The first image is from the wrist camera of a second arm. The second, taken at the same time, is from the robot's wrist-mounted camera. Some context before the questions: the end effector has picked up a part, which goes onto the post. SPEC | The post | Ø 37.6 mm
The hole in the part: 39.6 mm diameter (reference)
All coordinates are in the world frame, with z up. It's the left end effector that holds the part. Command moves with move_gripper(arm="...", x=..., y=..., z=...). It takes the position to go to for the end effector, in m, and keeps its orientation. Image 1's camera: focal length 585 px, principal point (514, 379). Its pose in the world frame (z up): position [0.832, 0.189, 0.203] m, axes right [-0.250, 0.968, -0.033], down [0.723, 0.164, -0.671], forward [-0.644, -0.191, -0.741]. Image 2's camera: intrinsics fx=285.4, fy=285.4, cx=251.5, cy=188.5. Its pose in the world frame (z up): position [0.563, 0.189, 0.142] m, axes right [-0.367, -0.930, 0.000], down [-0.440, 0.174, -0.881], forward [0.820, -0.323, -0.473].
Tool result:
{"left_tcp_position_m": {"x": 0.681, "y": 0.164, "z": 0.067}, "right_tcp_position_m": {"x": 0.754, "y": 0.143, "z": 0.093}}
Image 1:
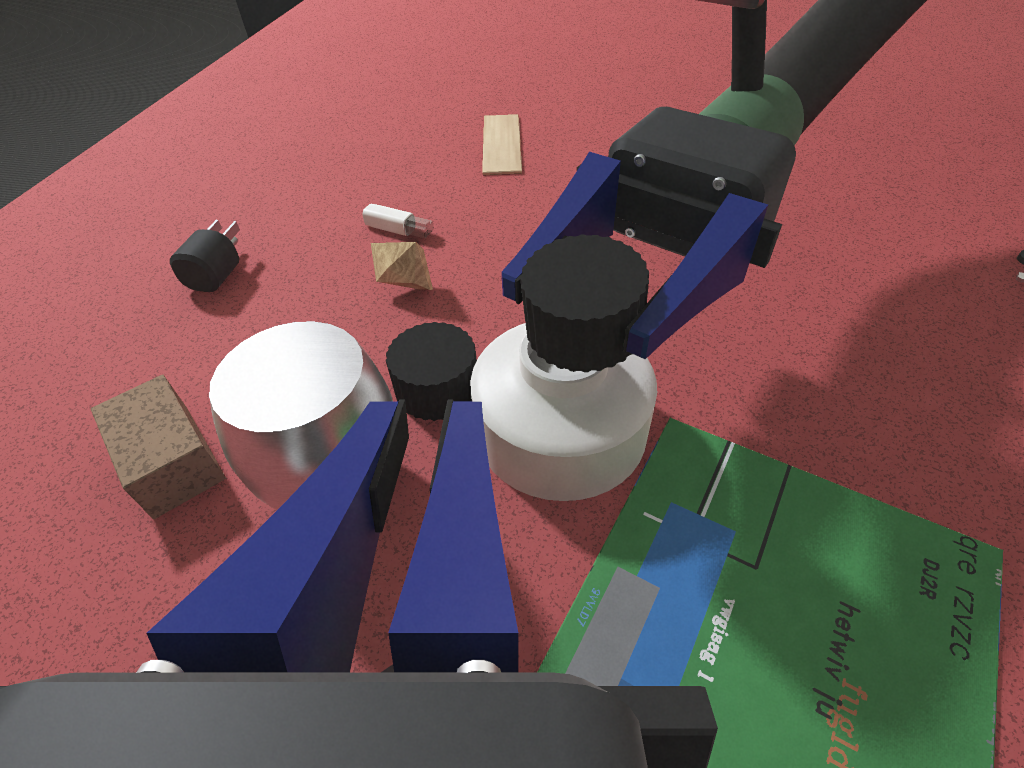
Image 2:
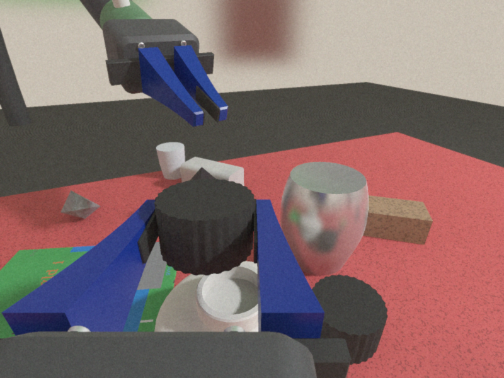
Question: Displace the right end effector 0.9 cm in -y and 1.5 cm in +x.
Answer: move_gripper(arm="right", x=0.769, y=0.134, z=0.093)
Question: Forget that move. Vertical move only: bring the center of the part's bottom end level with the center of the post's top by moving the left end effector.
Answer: move_gripper(arm="left", x=0.681, y=0.164, z=0.045)
